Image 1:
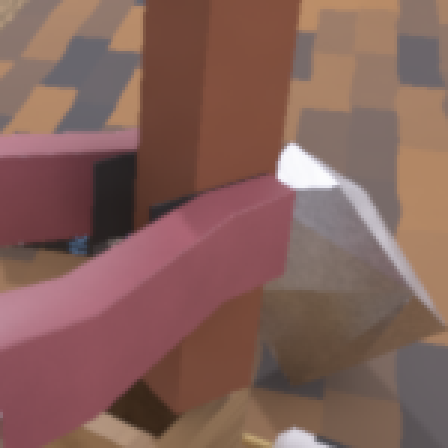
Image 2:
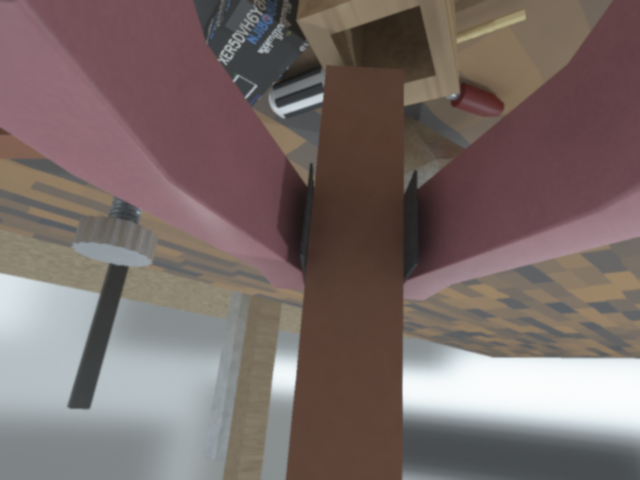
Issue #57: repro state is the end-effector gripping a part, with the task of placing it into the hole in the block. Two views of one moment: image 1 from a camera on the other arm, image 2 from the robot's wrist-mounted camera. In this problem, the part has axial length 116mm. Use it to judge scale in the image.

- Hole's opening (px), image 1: (143, 393)
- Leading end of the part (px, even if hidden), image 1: (188, 377)
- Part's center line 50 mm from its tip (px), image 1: (202, 215)
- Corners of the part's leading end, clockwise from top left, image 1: (130, 367), (197, 343), (247, 387), (177, 414)
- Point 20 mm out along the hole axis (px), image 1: (146, 334)
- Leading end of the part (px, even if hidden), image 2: (361, 93)
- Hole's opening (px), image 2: (385, 56)
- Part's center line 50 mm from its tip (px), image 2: (353, 235)
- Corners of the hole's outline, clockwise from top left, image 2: (329, 34), (419, 5), (436, 75), (359, 94)
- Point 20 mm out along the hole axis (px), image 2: (383, 108)
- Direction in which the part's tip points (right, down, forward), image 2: [0.08, -0.93, 0.36]
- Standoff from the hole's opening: 6.3 mm
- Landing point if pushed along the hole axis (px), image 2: (362, 78)
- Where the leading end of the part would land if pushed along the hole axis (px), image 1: (186, 395)
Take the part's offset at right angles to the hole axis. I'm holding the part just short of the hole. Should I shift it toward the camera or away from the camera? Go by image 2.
I should shift it toward the camera.
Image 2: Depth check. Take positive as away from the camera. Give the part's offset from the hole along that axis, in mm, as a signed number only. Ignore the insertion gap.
+9.2
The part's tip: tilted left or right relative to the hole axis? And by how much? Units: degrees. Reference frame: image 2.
0 deg
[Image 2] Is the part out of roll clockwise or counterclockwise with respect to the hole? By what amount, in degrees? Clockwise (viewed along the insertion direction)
Clockwise, 25 deg
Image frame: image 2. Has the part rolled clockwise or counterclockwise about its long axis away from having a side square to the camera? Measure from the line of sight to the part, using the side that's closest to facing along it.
Clockwise
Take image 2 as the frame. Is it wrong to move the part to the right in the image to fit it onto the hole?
No
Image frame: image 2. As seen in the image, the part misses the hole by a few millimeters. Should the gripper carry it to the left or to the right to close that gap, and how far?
To the right, 7.0 mm
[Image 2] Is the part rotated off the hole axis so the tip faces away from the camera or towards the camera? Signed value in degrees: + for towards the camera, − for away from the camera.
0
